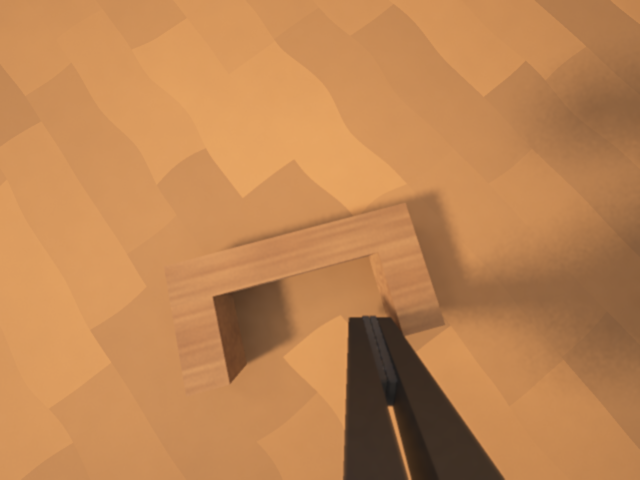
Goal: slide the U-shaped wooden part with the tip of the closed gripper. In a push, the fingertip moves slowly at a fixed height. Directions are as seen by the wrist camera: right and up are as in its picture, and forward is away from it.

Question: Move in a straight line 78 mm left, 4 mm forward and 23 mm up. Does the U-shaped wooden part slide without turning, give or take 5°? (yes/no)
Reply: no
